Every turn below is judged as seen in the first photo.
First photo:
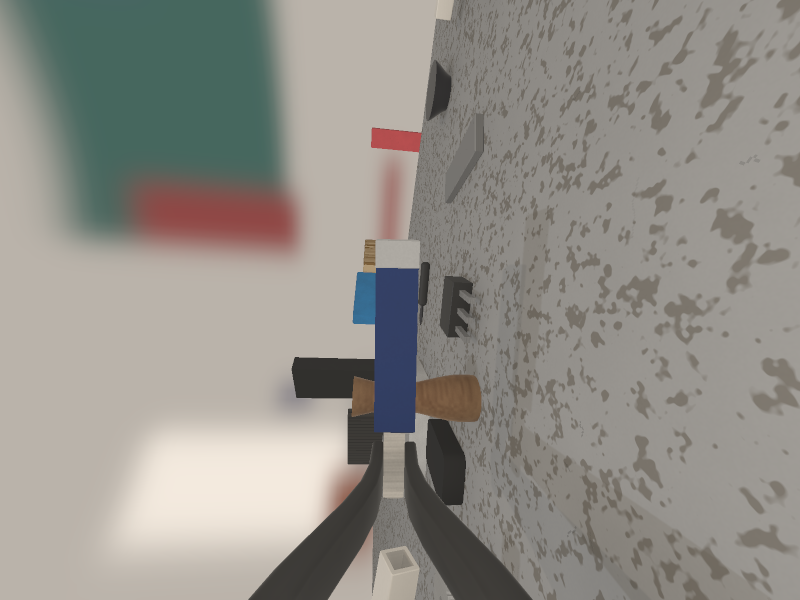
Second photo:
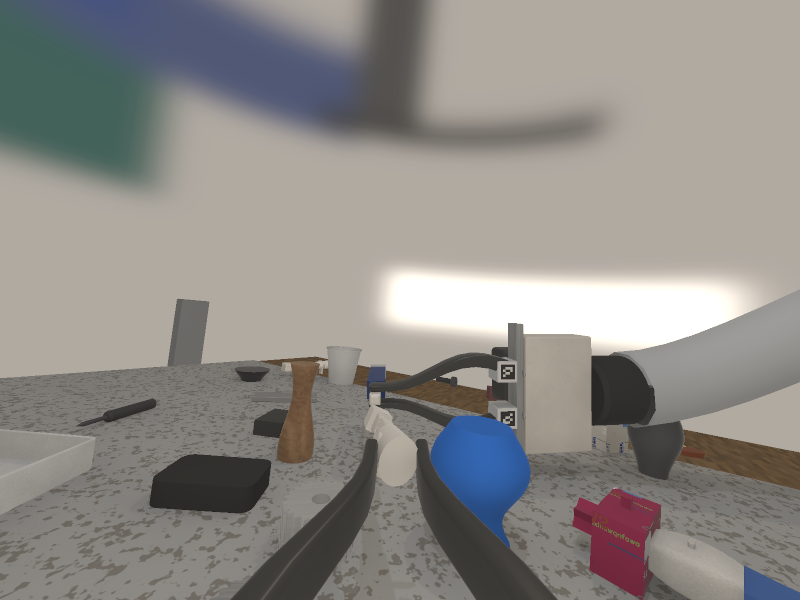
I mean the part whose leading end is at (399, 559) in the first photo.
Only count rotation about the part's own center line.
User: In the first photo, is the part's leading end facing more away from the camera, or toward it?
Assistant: toward
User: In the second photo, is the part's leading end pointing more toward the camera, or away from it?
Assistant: away
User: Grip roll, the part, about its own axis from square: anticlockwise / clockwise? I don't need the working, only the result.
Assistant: anticlockwise
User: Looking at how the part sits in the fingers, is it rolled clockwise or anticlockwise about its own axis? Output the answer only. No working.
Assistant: anticlockwise
